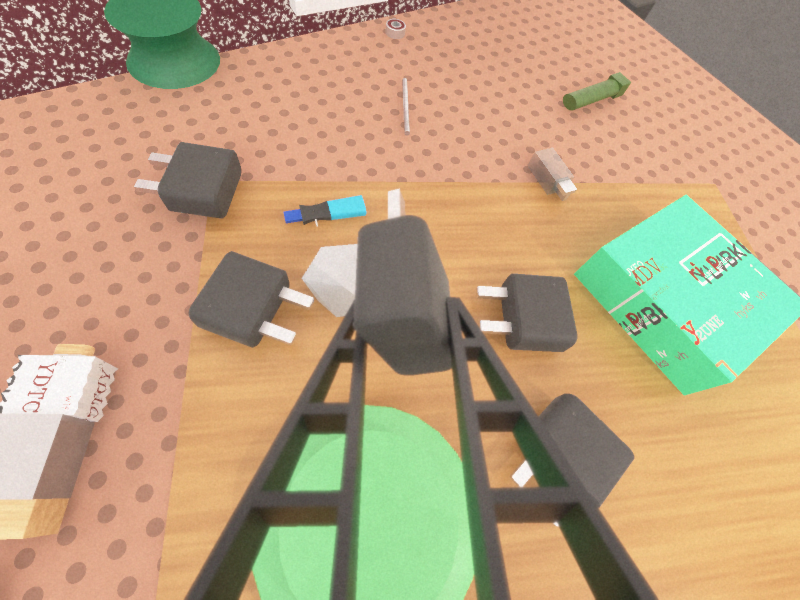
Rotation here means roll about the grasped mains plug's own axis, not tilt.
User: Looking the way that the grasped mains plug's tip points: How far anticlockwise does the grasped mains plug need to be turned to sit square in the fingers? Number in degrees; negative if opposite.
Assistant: -18

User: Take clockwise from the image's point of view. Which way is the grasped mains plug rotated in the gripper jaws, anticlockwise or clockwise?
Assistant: anticlockwise

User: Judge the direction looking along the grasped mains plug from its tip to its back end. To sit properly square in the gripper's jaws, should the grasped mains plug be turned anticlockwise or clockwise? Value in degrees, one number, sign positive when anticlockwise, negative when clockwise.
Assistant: 18

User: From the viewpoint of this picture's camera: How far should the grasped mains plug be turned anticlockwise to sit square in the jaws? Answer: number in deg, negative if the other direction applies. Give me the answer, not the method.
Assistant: -18
